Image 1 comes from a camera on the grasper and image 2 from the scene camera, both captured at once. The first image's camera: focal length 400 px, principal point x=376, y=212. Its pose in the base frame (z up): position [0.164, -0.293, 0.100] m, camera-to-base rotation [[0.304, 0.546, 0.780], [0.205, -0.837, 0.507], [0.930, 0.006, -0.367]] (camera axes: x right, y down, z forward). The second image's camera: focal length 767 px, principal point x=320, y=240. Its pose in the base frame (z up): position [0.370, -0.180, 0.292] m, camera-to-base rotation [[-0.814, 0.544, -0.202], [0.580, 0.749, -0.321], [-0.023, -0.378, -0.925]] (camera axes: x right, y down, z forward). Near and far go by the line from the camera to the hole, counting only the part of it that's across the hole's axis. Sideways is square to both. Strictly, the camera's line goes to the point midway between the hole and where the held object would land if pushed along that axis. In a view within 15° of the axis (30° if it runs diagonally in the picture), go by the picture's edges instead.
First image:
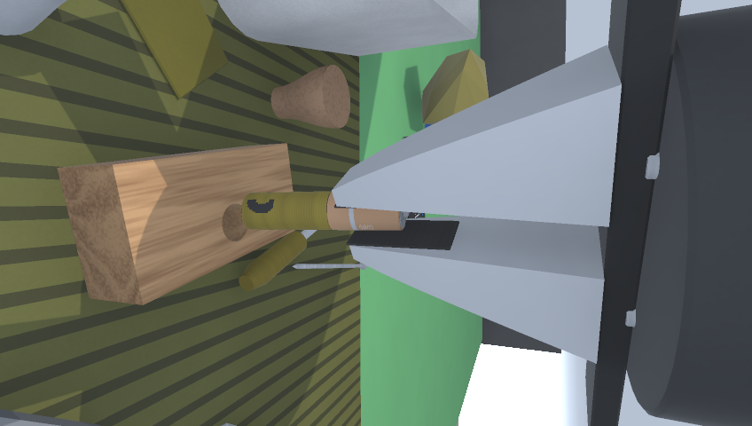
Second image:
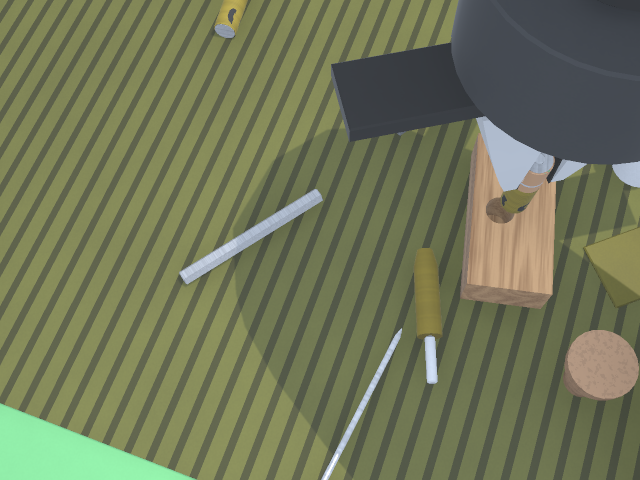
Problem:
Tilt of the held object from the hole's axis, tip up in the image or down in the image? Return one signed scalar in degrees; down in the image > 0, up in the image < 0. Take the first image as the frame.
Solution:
1
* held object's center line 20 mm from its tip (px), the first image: x=316, y=210
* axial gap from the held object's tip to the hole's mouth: 7.1 mm
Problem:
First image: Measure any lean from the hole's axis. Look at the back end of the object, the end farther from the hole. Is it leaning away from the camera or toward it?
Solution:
Away
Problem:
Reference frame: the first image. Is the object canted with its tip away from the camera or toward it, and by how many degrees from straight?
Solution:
Tip toward the camera, 8°
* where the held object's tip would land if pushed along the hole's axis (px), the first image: x=230, y=211
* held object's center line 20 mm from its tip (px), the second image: x=524, y=183
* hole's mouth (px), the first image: x=235, y=222
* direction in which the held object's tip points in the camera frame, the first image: [-0.97, 0.00, 0.24]
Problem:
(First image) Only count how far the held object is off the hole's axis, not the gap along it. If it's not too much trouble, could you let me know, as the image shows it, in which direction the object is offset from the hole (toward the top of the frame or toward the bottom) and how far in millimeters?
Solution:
Toward the top of the frame, 3.3 mm
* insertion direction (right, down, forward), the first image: [-0.93, -0.01, 0.37]
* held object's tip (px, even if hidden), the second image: x=514, y=200
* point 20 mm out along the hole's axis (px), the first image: x=293, y=223
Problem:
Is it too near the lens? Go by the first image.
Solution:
Yes
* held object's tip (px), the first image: x=250, y=211
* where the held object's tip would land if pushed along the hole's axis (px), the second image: x=510, y=208
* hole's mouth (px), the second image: x=500, y=210
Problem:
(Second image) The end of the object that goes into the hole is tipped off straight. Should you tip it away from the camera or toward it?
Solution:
toward
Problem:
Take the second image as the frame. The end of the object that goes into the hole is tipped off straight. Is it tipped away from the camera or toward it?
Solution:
away
